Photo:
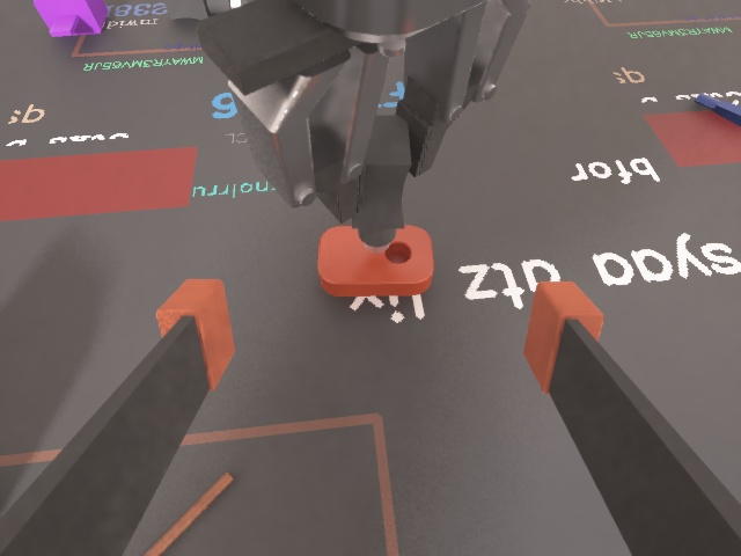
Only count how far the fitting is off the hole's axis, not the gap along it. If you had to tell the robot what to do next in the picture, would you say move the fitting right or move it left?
I'd say move it right.
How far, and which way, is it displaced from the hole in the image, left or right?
9.0 mm left
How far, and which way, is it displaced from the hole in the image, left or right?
9.0 mm left
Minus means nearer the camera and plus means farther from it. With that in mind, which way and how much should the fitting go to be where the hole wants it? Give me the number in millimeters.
+1.1 mm
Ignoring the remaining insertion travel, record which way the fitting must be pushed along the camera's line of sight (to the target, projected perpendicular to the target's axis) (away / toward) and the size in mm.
Away, 1.1 mm
